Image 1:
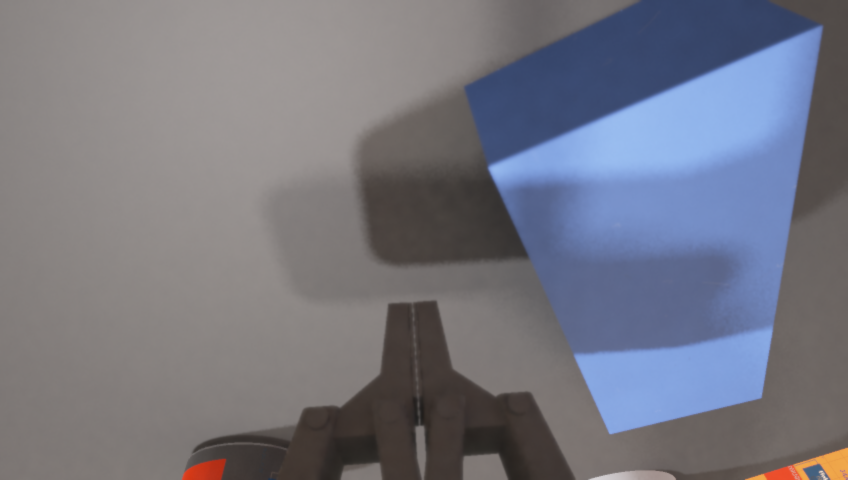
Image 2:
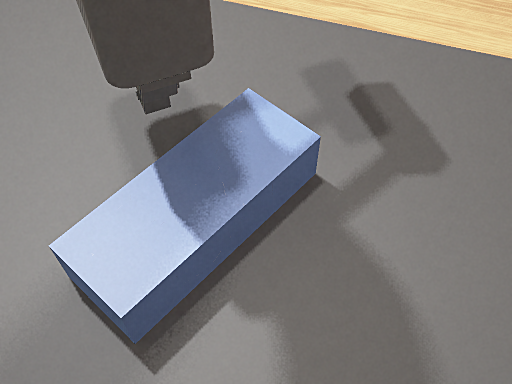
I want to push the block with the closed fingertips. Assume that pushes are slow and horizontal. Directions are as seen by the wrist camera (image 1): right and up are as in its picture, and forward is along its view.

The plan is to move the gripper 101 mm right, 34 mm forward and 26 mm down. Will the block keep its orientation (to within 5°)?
No.

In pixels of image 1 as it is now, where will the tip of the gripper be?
[696, 376]

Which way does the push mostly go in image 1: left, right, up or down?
right

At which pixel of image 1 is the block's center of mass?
[641, 273]

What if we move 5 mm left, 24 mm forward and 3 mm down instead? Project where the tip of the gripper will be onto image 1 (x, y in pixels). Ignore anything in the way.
[400, 316]

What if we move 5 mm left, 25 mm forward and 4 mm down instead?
[400, 318]

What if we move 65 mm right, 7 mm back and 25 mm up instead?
[661, 229]

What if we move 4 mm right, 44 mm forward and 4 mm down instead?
[426, 308]

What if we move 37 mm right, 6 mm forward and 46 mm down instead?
[539, 473]
